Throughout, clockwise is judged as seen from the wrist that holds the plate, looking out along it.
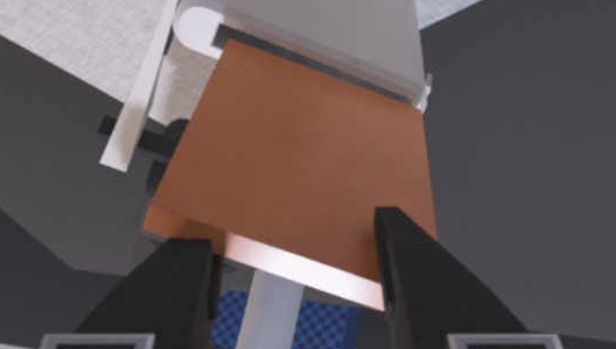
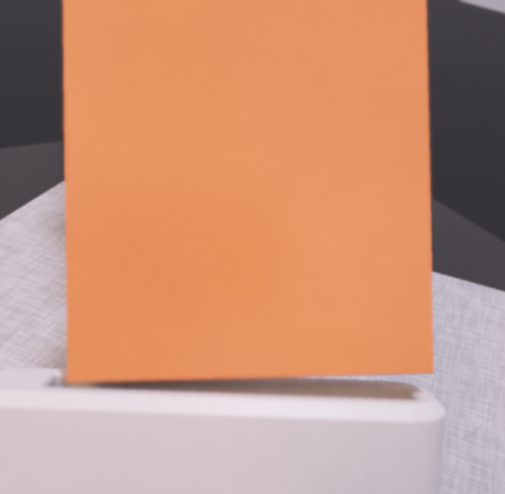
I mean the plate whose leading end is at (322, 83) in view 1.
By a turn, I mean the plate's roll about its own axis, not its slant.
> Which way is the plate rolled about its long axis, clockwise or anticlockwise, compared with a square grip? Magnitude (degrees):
20° clockwise
